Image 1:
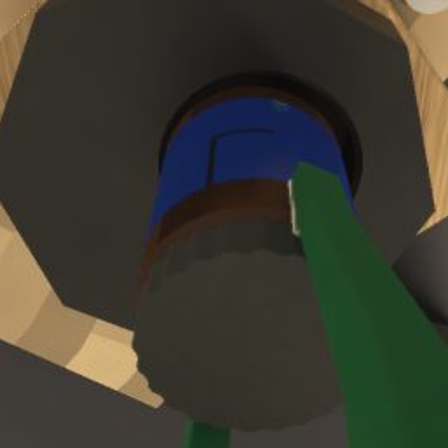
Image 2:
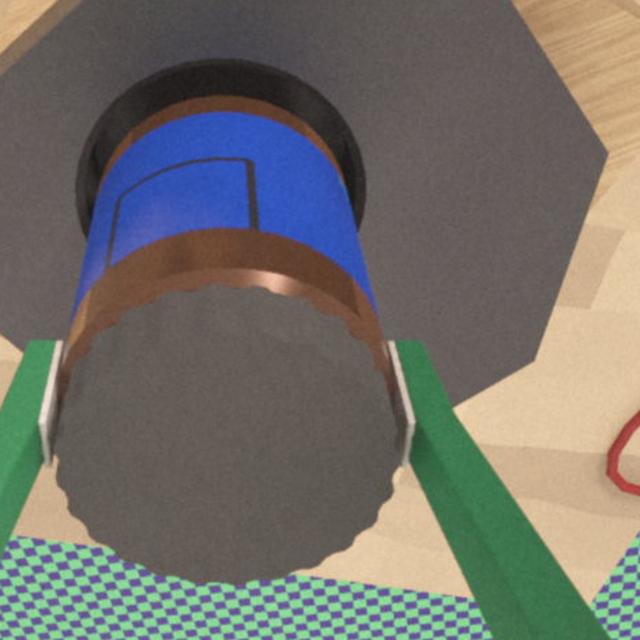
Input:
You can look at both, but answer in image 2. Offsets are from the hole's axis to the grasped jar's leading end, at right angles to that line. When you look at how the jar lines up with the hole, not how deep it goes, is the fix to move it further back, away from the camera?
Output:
No
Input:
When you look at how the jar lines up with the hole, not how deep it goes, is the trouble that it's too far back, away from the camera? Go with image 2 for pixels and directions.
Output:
Yes
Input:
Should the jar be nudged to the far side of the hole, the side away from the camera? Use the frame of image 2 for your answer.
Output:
No
